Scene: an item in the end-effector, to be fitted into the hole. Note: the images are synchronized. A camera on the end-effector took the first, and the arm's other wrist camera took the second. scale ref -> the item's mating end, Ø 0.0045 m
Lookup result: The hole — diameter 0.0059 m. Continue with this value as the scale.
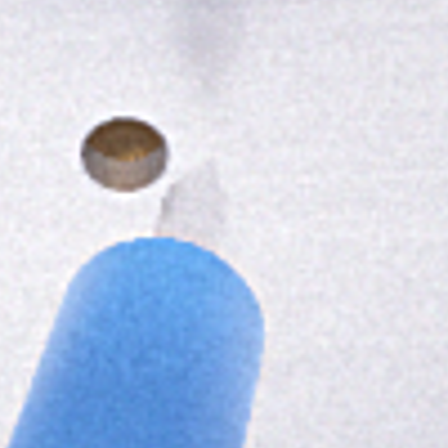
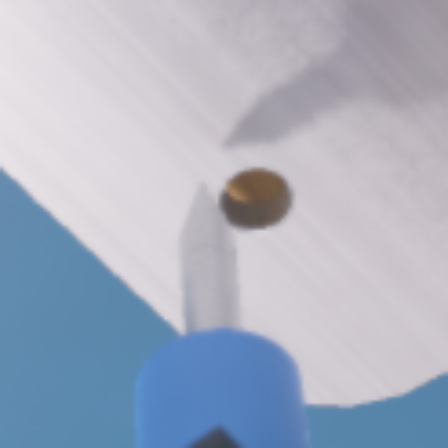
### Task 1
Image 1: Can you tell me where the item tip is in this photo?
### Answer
(209, 164)
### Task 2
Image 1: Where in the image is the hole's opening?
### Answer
(124, 157)
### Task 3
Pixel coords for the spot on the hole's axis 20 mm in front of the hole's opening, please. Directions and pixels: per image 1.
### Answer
(121, 315)
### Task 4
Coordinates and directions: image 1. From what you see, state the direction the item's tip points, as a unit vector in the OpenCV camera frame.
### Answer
[0.21, -0.39, 0.90]
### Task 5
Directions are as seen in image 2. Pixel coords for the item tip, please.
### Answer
(202, 186)
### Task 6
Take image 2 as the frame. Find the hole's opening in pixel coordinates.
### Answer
(256, 201)
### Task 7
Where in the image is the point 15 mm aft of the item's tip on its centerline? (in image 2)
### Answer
(212, 310)
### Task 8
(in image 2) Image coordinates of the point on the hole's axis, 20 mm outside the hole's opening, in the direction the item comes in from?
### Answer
(269, 335)
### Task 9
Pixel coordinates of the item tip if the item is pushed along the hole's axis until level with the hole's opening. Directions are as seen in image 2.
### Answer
(201, 165)
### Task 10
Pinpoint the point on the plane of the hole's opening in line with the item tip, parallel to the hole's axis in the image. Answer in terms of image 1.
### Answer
(208, 138)
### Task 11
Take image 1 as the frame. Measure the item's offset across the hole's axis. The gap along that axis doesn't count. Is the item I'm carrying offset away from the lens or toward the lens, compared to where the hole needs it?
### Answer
It's offset toward the lens.
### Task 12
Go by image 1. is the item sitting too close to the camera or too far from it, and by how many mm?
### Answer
too close to the camera, 1 mm
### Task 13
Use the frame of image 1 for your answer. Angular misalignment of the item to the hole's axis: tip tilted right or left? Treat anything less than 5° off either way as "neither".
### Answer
Right
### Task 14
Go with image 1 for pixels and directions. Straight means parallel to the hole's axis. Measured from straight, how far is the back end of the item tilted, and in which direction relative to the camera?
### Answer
5°, toward the camera
